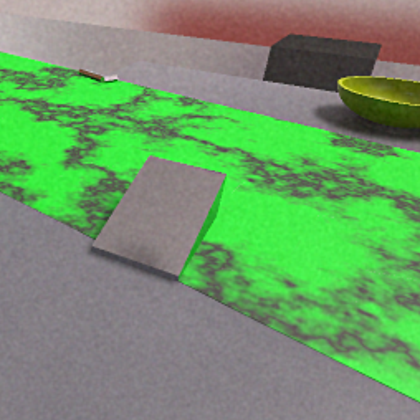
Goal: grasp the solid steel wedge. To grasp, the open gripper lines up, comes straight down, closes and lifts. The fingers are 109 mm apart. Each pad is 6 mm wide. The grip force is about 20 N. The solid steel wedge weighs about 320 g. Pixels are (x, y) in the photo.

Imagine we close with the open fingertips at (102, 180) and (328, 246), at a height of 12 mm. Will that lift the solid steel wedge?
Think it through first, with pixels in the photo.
Way in: clear.
The fingers overlap it by 7 mm from their tips.
Width at the pads: 40 mm
Once gripped, the pads press on it head-on.
Weight: about 320 g
Center of mass: (166, 210), 4 mm horizontally from the middle of where it's gripped
The pads can hold that.
Answer: Yes
